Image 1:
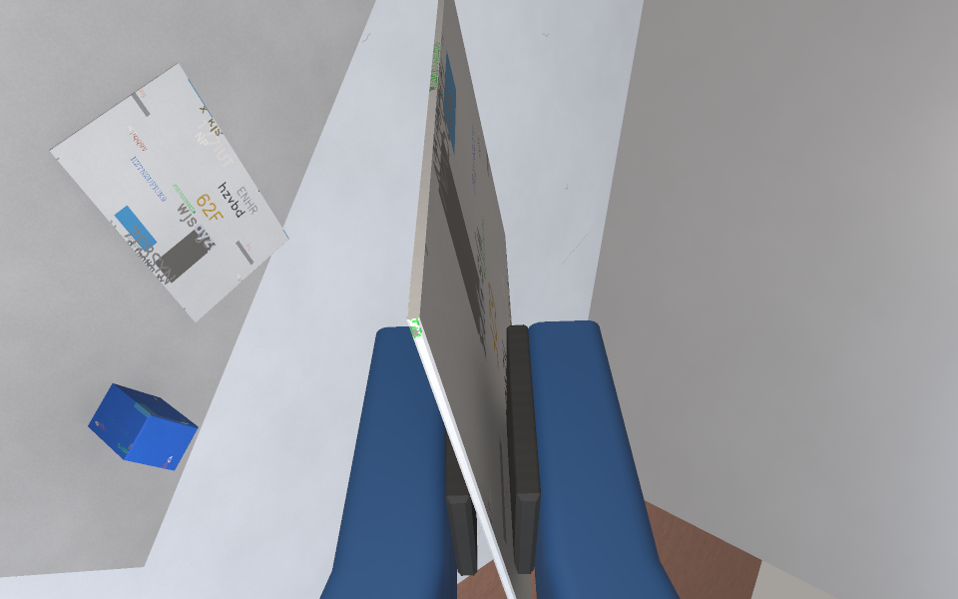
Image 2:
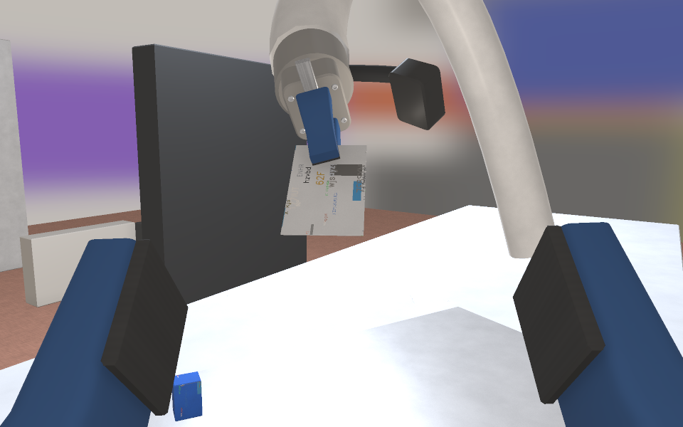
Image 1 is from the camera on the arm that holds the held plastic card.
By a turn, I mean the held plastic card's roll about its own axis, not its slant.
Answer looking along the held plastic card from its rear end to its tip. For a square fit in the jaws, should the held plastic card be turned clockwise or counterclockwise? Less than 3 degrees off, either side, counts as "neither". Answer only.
Clockwise
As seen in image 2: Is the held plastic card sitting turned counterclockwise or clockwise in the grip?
Clockwise
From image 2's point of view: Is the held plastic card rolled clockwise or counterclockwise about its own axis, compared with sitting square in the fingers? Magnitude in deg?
10 degrees clockwise
